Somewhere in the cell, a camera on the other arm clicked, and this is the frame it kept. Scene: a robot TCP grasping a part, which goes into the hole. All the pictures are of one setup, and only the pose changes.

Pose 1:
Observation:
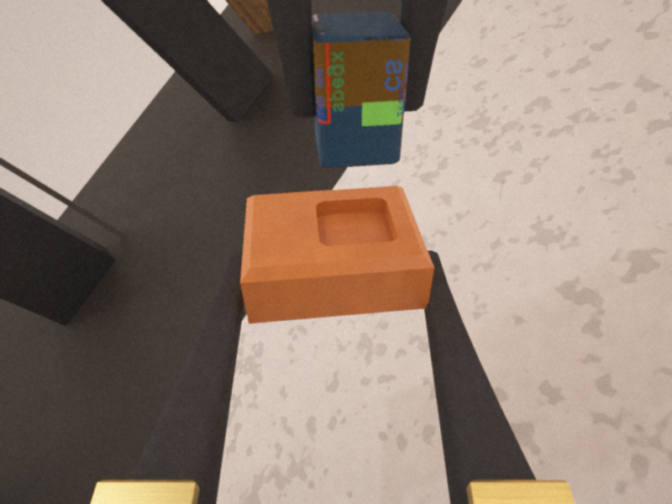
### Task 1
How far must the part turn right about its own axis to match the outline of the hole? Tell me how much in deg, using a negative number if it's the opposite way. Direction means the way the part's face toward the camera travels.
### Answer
0
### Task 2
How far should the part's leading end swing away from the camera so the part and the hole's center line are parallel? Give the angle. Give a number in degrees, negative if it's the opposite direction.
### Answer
0
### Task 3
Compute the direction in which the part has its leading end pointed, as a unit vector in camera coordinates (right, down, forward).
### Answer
[0.02, 0.76, 0.65]

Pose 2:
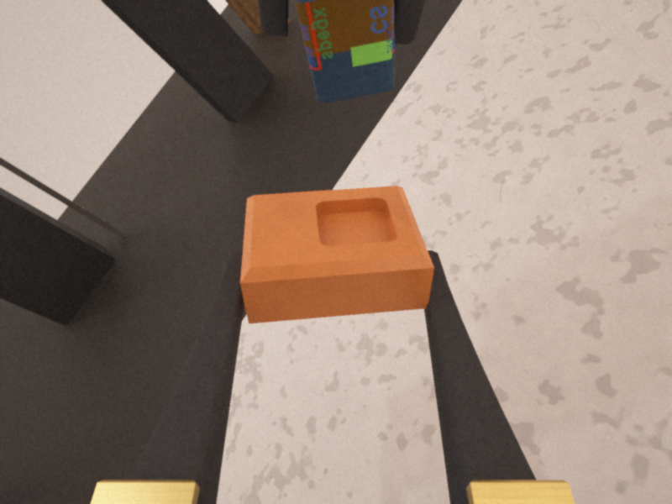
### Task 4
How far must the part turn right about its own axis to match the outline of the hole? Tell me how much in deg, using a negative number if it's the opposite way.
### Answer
0
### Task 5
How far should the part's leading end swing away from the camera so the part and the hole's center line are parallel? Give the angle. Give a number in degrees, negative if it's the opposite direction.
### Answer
-26
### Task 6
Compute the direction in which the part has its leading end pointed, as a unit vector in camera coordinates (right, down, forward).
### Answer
[0.12, 0.40, 0.91]

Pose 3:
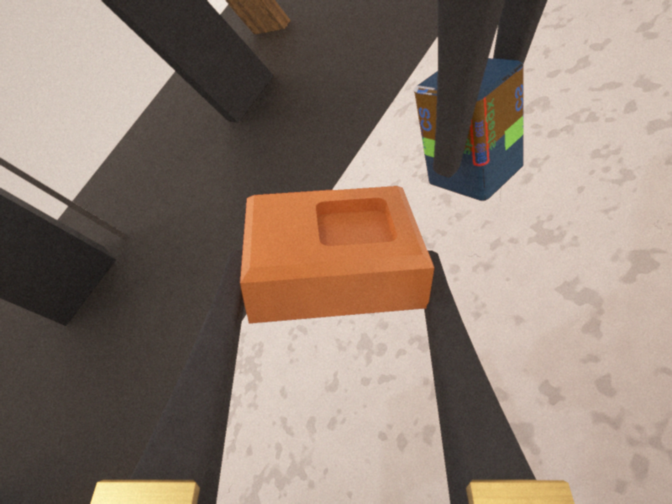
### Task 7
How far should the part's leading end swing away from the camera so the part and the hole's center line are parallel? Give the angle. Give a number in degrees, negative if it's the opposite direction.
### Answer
-4
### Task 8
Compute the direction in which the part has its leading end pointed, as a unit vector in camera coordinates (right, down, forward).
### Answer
[0.26, 0.72, 0.64]

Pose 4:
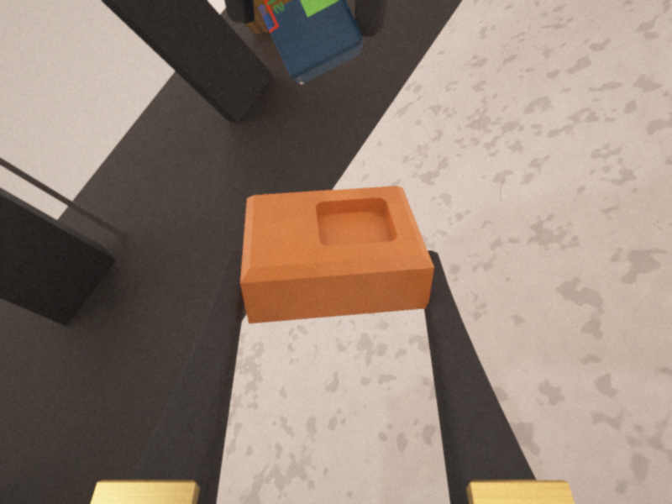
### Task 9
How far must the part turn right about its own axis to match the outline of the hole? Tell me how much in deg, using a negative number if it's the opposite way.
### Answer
+1
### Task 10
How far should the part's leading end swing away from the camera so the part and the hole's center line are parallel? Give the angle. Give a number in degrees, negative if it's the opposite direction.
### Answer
+25
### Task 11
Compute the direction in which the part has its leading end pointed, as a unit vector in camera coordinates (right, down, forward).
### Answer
[0.43, 0.87, 0.23]

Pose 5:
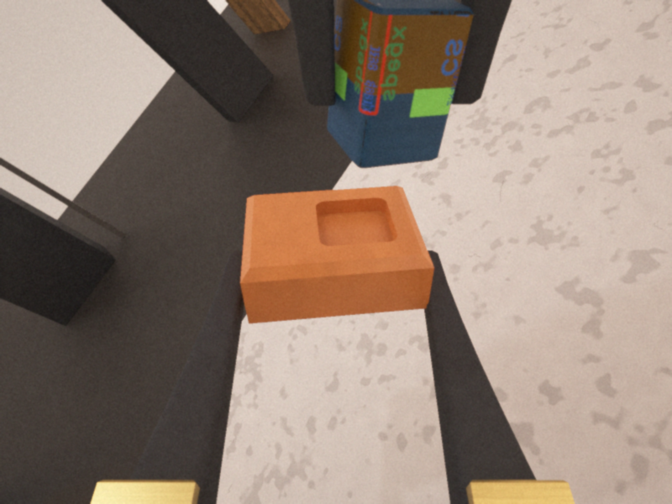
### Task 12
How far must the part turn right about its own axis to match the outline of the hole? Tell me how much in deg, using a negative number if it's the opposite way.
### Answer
-15
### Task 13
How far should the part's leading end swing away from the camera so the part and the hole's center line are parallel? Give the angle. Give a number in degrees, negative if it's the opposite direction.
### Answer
+1
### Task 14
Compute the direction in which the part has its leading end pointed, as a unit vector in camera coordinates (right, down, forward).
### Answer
[-0.09, 0.77, 0.63]

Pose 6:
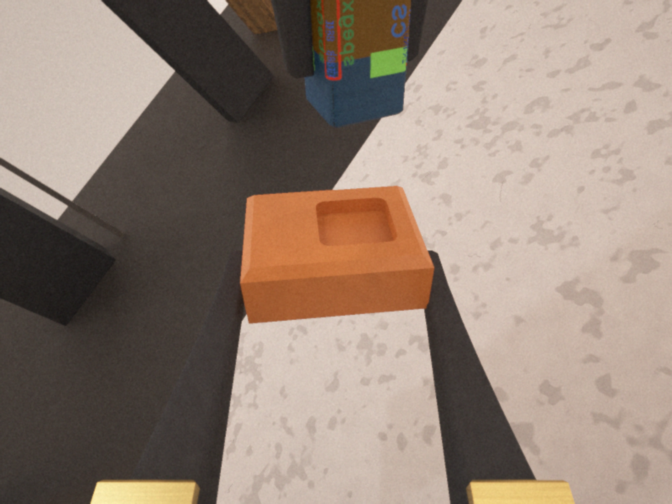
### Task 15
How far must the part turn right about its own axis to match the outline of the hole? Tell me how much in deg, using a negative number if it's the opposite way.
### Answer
-17
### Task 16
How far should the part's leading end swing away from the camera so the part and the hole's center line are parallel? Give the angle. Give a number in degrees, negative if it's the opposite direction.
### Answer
-2
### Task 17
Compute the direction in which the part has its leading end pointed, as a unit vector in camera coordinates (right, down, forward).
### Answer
[0.03, 0.74, 0.67]

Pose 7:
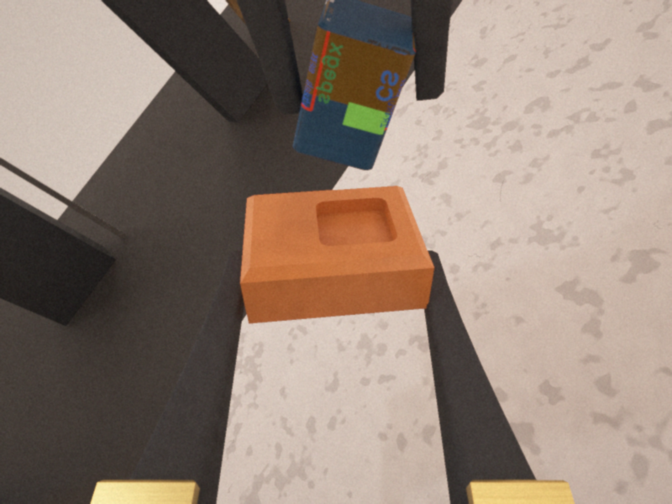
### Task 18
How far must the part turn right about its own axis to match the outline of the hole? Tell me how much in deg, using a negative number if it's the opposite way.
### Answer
+11
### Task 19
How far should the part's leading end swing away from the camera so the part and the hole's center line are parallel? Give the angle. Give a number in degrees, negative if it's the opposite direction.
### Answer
-6
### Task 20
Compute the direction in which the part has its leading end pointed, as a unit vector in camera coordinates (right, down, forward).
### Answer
[-0.24, 0.67, 0.71]
